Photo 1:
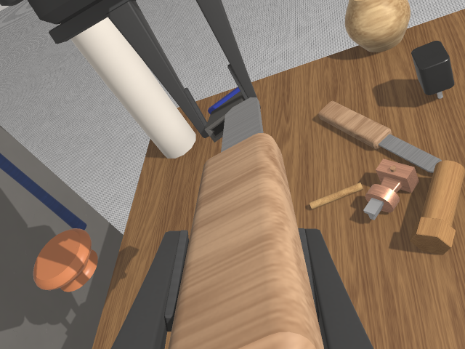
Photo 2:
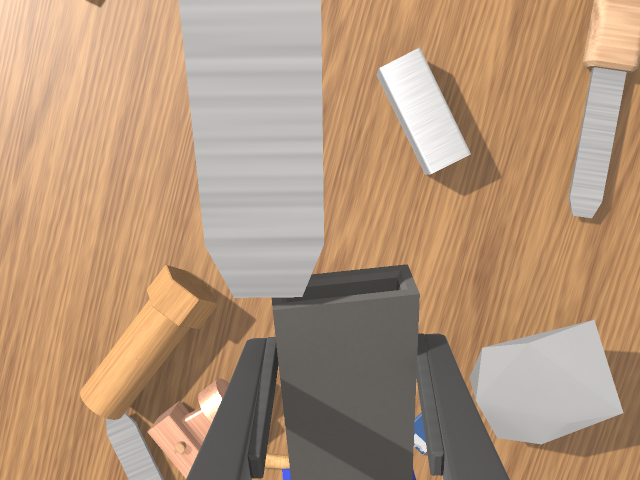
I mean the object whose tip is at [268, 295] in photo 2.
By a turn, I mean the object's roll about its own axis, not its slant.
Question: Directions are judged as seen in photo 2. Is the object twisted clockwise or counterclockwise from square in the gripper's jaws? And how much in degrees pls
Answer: 28 deg counterclockwise

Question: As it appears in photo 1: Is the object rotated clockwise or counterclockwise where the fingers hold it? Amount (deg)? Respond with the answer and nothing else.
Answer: 28 deg counterclockwise

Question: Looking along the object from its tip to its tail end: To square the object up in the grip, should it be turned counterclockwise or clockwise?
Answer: Counterclockwise
